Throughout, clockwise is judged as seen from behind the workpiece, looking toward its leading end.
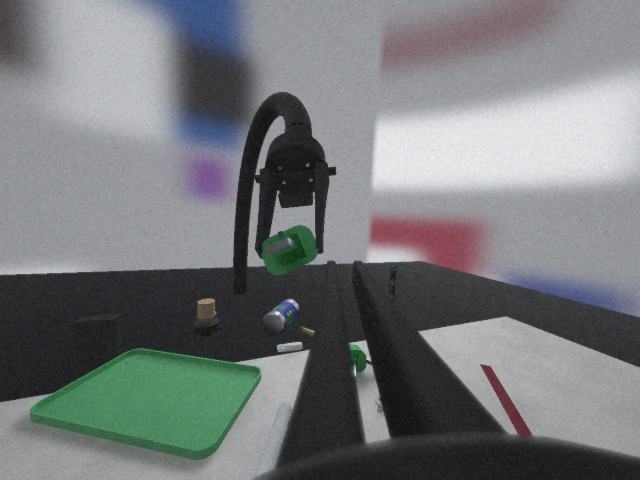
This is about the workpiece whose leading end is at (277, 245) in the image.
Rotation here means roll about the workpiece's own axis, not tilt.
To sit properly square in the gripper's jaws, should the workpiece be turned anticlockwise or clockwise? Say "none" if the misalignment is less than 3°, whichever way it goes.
anticlockwise

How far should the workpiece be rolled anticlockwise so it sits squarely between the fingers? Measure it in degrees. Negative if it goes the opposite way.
19
